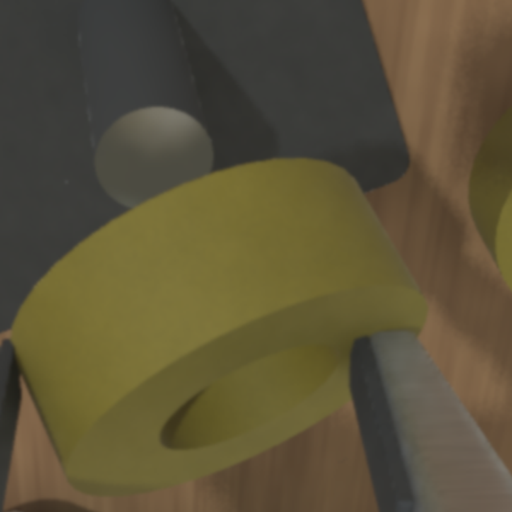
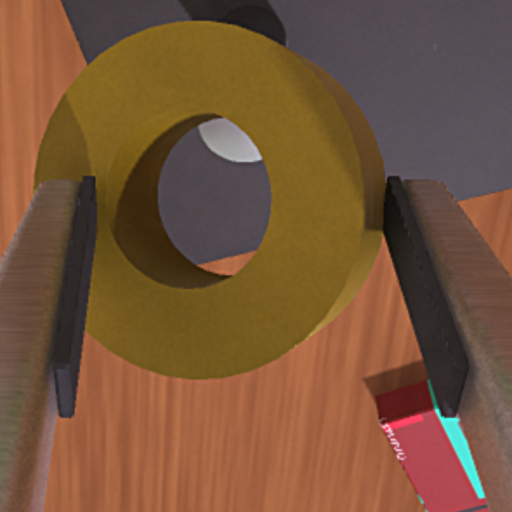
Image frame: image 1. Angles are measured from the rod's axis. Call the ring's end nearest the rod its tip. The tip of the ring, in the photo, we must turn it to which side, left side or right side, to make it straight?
right
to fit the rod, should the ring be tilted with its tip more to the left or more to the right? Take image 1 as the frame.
right
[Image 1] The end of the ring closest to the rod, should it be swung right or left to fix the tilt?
It should be swung right.
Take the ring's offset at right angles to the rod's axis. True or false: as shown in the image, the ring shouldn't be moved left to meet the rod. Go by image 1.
False
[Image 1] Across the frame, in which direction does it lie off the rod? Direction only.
right
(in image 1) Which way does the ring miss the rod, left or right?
right
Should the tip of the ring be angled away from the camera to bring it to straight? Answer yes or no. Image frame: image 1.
yes
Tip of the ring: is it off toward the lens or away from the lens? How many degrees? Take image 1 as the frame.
Toward the lens, 29°
